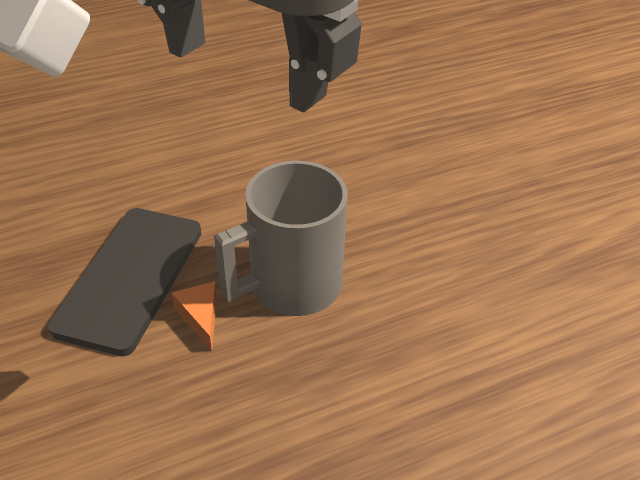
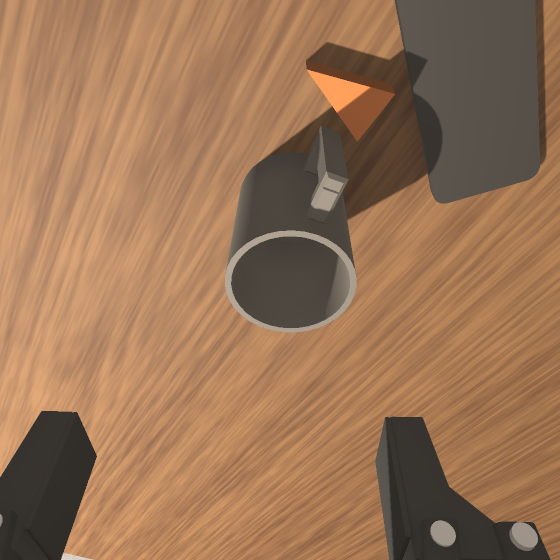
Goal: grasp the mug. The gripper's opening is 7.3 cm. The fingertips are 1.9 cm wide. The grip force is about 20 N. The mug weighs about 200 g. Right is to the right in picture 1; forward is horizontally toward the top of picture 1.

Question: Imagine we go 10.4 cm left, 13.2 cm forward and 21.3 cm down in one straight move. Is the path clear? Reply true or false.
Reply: true
